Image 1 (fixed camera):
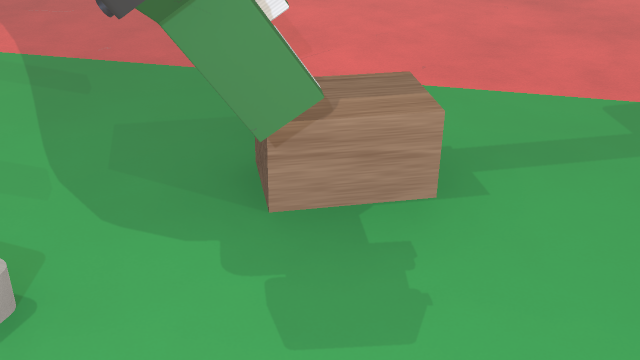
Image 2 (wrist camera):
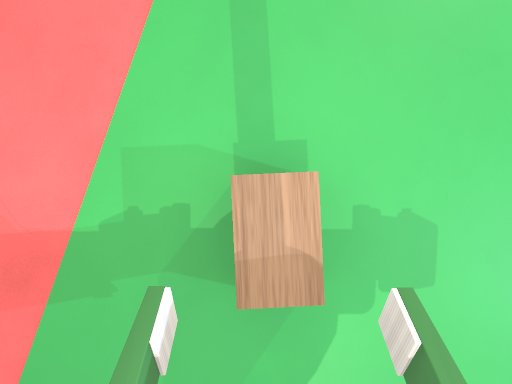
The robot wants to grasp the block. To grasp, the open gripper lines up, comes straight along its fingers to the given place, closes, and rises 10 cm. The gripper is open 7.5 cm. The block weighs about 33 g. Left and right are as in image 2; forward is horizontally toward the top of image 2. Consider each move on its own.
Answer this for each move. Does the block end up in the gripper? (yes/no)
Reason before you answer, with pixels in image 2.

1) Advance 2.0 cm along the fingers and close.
Open fingertips: (184, 261) and (367, 262)
Their height above the table: 2.5 cm
Way in: clear.
The fingers overlap it by 1.2 cm from their tips.
Width at the pads: 3.5 cm
Once gripped, the pads press on it head-on.
Weight: about 33 g
Center of mass: (275, 235)
The pads can hold that.
Answer: yes

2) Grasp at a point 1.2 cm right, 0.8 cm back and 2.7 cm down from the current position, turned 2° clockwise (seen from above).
Open fingertips: (216, 296) and (383, 302)
Their height above the table: 1.4 cm
Way in: clear.
The fingers overlap it by 1.2 cm from their tips.
They meet a corner or a slope.
That's too steep for friction to hold.
Answer: no

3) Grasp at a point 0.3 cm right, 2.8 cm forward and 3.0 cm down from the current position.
Open fingertips: (197, 218) and (361, 219)
Their height above the table: 1.1 cm
Way in: clear.
The fingers overlap it by 2.9 cm from their tips.
Width at the pads: 3.5 cm
Once gripped, the pads press on it head-on.
Weight: about 33 g
Center of mass: (275, 235)
The pads can hold that.
Answer: yes
